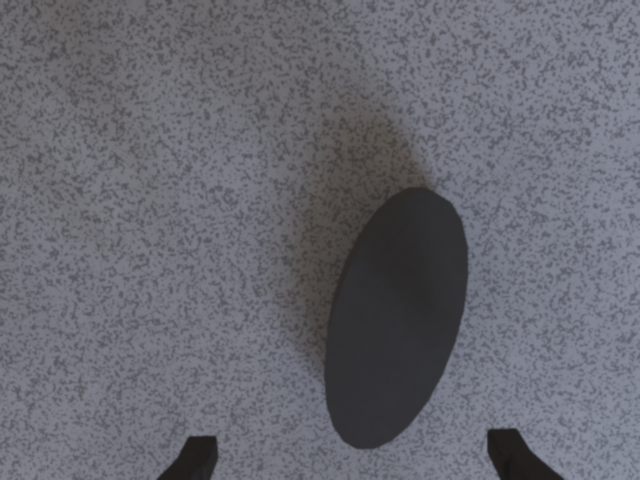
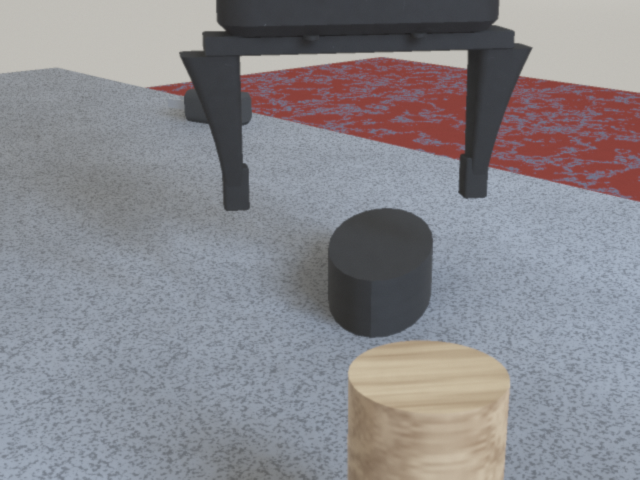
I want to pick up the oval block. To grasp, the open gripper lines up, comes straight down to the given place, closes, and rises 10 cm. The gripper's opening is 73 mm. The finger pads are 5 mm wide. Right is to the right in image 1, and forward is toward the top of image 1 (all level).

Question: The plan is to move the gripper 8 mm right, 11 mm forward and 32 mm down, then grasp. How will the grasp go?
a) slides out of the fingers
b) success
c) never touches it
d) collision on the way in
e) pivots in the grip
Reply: b

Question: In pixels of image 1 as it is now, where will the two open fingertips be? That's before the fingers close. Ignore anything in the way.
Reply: (262, 363) and (487, 356)
